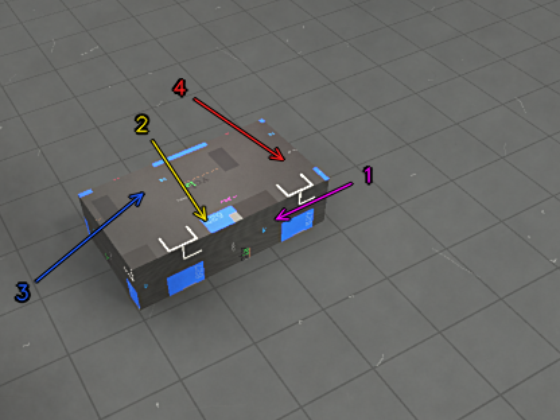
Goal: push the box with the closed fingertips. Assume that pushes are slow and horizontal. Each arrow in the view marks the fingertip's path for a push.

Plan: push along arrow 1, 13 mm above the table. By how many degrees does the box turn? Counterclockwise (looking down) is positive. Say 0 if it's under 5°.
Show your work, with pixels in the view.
The push goes from (351, 183) to (276, 218).
In the view, it goes mostly left.
The center of mass is at (205, 208).
The push's line passes below the center of mass.
Pushing left, below the center of mass, turns it clockwise.
Answer: -16
